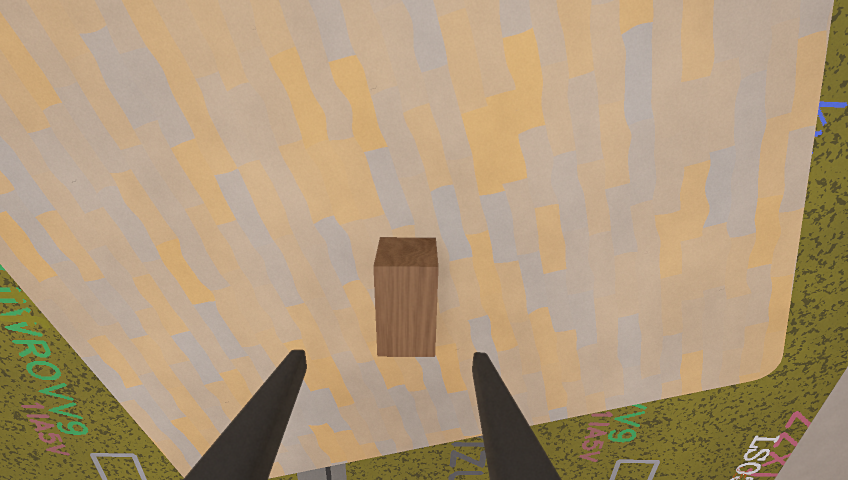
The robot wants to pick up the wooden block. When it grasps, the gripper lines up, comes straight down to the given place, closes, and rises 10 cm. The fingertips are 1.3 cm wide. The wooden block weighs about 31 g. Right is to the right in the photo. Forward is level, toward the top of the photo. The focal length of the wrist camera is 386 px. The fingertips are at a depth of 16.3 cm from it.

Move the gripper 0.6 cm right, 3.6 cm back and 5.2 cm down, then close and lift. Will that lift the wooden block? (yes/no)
no
